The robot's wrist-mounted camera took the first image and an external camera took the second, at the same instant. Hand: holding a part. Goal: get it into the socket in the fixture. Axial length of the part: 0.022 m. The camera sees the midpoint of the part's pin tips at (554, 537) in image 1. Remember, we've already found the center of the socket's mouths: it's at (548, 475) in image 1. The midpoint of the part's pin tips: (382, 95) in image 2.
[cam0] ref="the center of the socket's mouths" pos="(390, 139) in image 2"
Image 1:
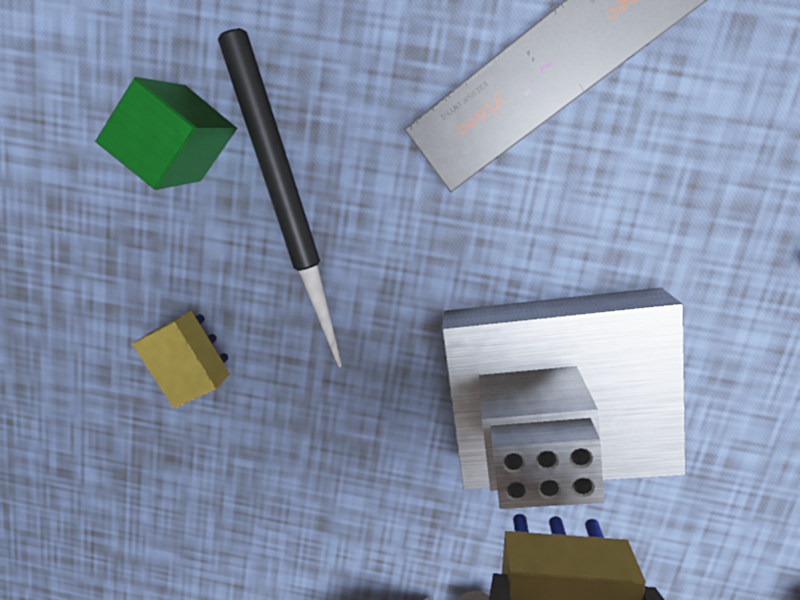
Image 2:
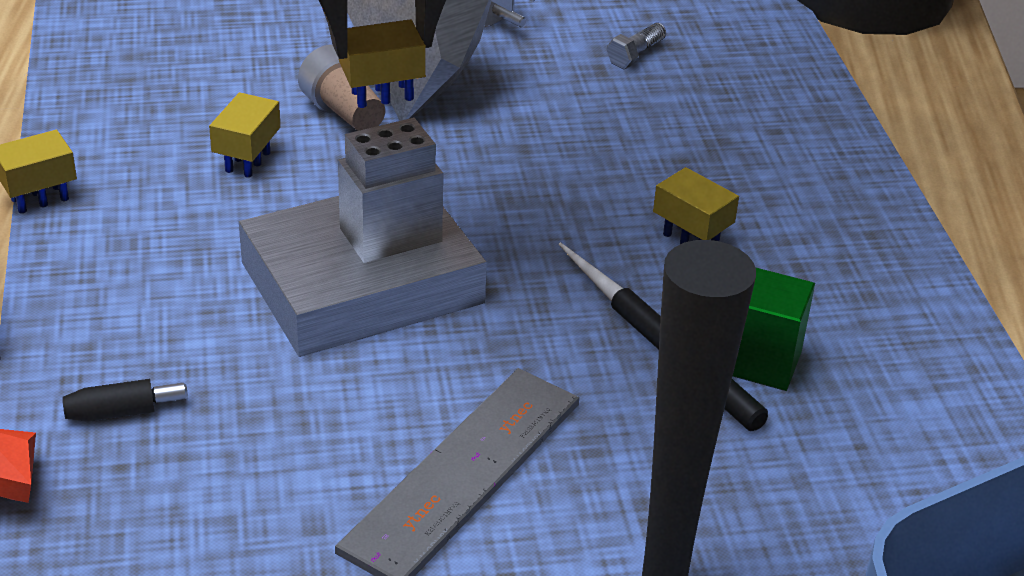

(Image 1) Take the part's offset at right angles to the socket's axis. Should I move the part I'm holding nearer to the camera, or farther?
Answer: I should move it nearer.

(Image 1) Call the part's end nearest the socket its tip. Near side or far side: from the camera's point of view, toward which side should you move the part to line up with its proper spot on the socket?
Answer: Near side

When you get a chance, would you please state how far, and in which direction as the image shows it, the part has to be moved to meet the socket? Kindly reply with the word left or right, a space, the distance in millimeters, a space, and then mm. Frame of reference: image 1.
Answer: right 2.1 mm

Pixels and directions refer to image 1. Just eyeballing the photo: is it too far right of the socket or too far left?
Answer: It's too far left.

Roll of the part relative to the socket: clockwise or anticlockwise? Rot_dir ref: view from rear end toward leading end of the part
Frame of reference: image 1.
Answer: Clockwise

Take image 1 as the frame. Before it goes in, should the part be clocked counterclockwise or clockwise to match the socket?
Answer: counterclockwise

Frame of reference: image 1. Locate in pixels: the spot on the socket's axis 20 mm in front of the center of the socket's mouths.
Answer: (561, 528)

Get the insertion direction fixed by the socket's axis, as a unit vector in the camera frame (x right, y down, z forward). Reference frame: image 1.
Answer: [0.10, -0.27, 0.96]

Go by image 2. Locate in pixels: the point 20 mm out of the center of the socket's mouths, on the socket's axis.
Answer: (389, 87)

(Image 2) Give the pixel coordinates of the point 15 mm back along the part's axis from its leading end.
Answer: (381, 56)

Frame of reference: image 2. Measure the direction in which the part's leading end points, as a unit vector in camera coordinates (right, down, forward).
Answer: [-0.03, 0.77, 0.63]

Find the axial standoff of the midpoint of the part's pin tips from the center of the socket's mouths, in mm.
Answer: 11.9

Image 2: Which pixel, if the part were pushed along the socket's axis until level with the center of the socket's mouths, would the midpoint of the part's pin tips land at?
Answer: (383, 125)

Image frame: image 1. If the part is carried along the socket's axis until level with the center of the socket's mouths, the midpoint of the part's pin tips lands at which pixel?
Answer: (546, 505)
